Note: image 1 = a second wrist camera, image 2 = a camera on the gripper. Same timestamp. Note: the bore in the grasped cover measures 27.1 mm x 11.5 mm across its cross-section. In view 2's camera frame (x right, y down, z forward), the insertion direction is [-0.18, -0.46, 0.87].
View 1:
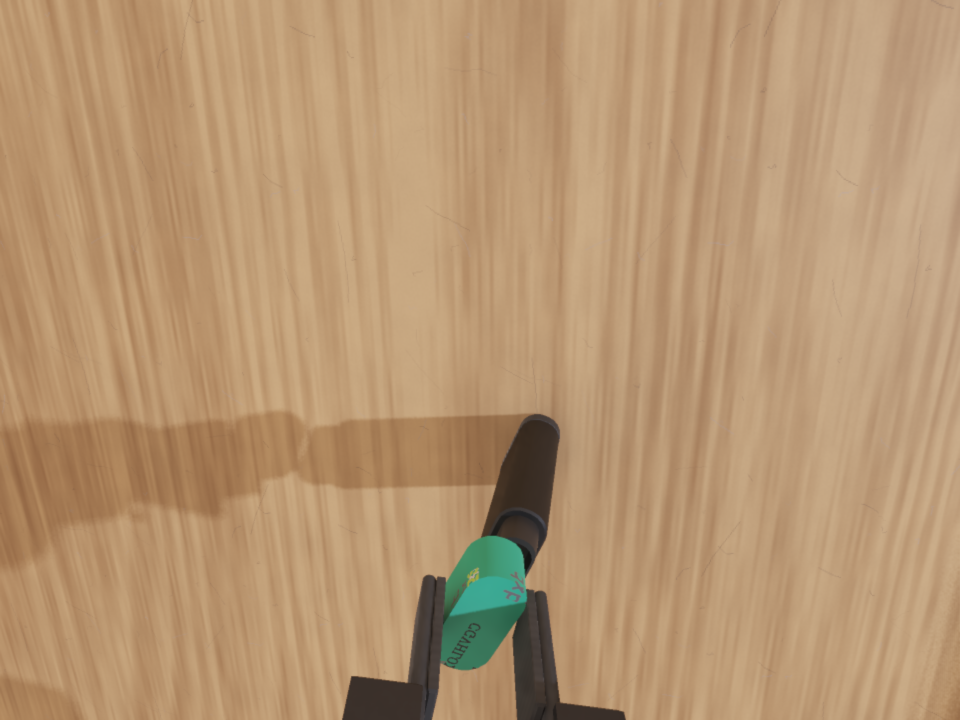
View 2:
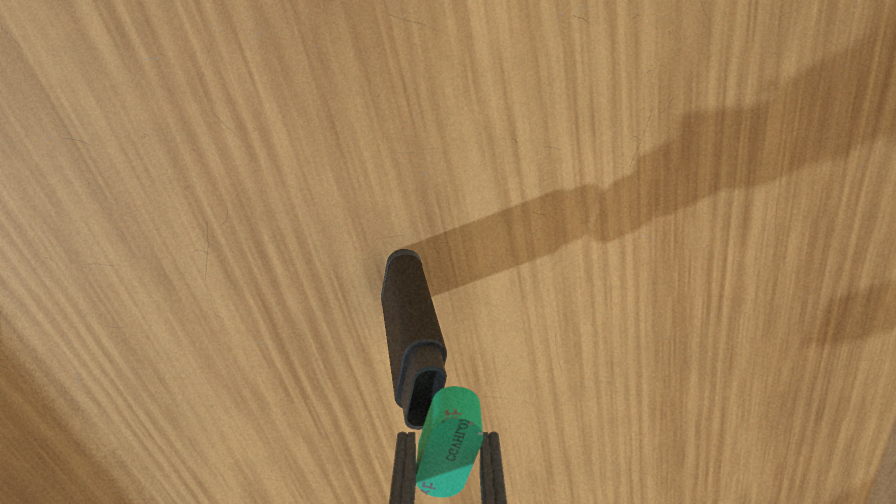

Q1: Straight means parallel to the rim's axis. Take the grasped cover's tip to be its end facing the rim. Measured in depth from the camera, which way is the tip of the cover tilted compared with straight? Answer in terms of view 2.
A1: Away from the camera
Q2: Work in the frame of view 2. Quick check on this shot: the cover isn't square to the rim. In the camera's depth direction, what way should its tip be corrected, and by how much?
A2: Toward the camera, 5.2°
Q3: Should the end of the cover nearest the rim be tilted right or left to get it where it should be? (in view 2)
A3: left
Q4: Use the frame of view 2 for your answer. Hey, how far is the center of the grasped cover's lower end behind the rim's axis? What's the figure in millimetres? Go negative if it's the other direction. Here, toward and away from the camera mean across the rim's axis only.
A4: 4.3
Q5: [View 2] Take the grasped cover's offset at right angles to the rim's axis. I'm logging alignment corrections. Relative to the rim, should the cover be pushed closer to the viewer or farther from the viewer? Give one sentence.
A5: It should be pushed closer to the viewer.
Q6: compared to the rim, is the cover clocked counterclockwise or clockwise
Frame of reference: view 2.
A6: clockwise
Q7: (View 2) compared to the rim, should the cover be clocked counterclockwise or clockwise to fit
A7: counterclockwise
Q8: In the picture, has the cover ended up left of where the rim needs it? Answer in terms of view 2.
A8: No
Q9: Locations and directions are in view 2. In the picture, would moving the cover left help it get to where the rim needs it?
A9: Yes
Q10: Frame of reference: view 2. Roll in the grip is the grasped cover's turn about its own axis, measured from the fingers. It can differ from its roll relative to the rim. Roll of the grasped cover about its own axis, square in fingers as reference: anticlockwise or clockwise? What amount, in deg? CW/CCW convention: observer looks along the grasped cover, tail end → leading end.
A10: Clockwise, 15.7 deg
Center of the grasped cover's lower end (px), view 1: (478, 581)
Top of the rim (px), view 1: (503, 577)
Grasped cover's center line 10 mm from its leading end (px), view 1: (478, 613)
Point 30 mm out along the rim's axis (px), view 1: (484, 665)
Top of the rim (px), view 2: (425, 399)
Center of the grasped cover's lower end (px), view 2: (448, 424)
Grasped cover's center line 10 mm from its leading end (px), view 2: (448, 449)
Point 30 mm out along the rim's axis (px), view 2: (442, 480)
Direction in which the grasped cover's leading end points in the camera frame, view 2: [0.00, -0.41, 0.91]
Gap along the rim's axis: 8.4 mm
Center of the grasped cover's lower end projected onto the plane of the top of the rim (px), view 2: (443, 404)
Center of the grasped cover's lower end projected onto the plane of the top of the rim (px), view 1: (484, 560)
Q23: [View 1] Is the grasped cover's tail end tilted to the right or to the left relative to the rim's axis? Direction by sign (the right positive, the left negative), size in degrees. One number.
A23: 10.6
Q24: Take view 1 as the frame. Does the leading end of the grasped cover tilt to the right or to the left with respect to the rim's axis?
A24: Left
